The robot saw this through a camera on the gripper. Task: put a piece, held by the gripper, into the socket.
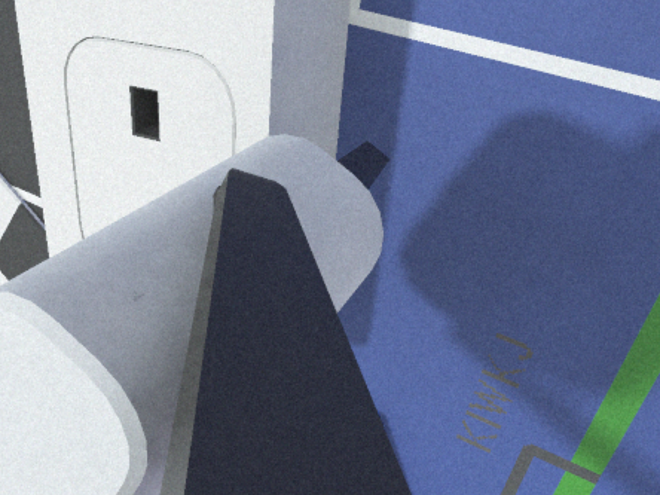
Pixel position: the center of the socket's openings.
[148, 178]
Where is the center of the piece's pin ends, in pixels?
[328, 223]
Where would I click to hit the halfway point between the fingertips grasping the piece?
[175, 316]
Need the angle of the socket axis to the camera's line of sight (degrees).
44
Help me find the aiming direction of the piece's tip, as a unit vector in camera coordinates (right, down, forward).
[0.59, -0.48, 0.65]
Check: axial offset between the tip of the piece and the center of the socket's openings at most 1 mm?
yes
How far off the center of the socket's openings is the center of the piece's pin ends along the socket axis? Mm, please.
0 mm
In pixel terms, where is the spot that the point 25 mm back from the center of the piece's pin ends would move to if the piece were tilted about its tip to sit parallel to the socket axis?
[236, 294]
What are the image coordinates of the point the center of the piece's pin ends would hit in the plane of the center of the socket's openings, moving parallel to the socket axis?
[329, 222]
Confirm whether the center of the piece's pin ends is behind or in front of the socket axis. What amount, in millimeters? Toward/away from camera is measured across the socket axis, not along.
27 mm in front
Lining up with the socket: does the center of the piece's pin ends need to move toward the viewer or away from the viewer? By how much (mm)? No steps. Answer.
27 mm away
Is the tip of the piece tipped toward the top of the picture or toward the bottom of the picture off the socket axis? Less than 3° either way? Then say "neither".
neither
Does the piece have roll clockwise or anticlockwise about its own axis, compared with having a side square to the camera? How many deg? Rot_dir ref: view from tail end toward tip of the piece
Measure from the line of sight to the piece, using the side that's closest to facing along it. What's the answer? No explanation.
15° anticlockwise
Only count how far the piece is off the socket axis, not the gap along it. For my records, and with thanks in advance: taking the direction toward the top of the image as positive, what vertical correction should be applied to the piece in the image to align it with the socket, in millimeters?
+21 mm
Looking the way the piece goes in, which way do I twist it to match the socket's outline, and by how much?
Counterclockwise, 28°
